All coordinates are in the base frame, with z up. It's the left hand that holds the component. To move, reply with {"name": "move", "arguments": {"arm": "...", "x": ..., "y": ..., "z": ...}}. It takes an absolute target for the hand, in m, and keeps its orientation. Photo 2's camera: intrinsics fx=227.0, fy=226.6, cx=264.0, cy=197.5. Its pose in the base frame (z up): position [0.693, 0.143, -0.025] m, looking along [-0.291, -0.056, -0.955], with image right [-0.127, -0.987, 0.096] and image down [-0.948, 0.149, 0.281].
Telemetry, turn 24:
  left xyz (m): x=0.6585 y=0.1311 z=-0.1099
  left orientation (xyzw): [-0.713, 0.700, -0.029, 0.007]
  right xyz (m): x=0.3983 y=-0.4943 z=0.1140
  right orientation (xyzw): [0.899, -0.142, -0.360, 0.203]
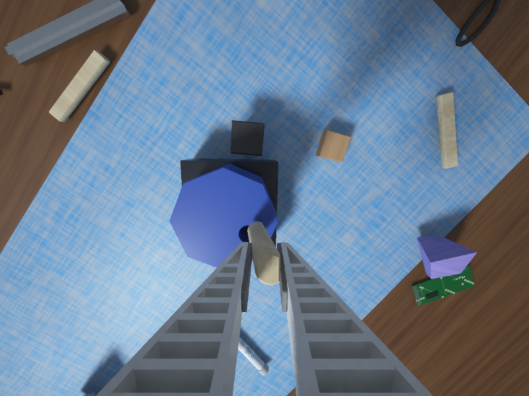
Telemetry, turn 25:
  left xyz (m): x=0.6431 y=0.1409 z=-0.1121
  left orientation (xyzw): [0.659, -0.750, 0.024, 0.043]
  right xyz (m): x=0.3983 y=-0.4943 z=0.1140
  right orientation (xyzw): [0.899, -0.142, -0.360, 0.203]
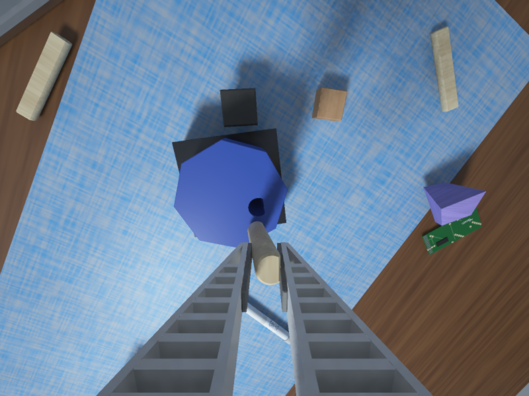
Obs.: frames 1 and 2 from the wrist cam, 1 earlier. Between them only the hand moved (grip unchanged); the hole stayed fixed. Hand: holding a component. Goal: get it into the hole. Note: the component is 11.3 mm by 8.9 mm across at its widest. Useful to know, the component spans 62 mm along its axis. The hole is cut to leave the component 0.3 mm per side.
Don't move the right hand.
{"name": "move", "arguments": {"arm": "right", "x": 0.3983, "y": -0.4943, "z": 0.1140}}
